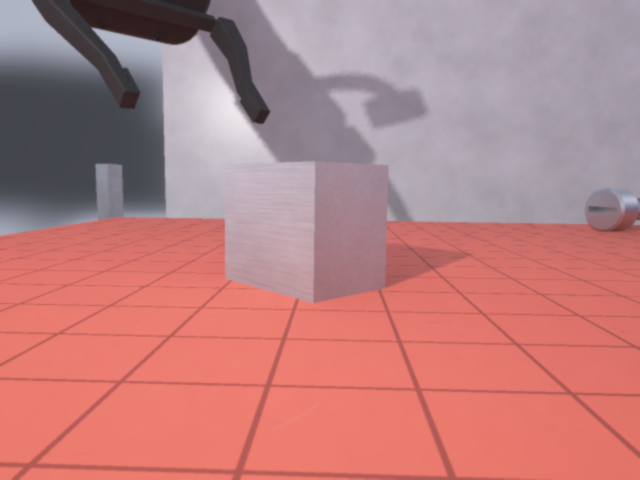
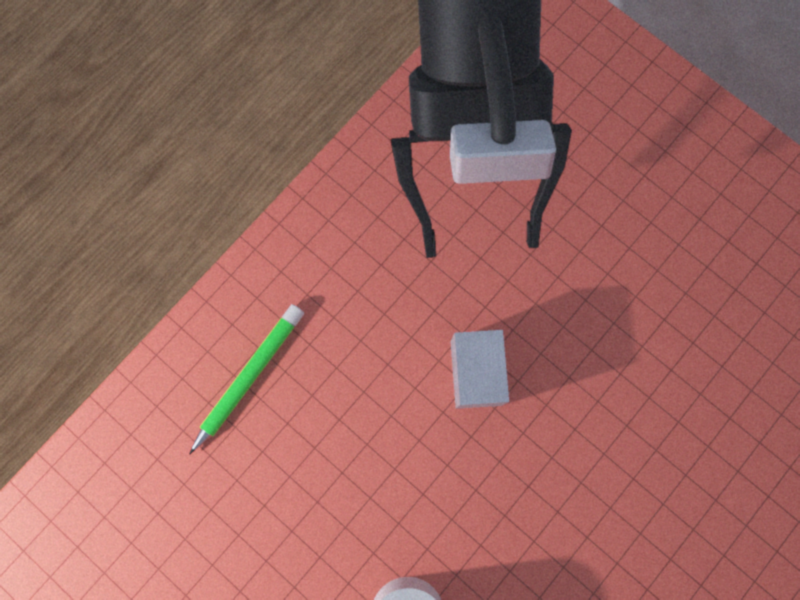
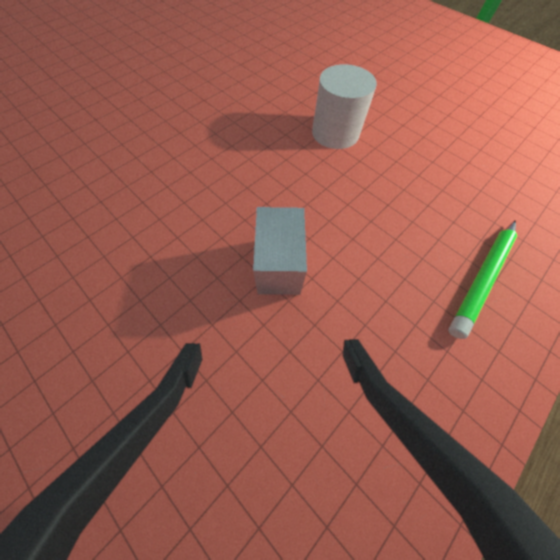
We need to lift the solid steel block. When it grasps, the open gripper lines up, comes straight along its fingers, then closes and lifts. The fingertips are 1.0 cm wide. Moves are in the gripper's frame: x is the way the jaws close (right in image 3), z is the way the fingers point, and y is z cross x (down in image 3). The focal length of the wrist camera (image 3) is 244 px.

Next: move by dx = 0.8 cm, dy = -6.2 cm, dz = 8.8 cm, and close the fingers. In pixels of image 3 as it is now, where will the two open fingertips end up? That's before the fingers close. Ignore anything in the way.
(235, 200) and (328, 200)

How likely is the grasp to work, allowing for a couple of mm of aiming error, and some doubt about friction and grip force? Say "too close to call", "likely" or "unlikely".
unlikely

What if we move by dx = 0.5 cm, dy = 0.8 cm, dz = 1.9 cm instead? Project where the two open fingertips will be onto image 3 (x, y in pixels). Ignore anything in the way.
(221, 340) and (340, 337)

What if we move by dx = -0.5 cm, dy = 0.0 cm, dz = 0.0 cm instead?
(190, 351) and (331, 347)

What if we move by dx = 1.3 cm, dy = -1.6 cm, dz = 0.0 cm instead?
(227, 321) and (374, 318)

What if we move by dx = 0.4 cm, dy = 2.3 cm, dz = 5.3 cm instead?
(230, 330) and (325, 328)
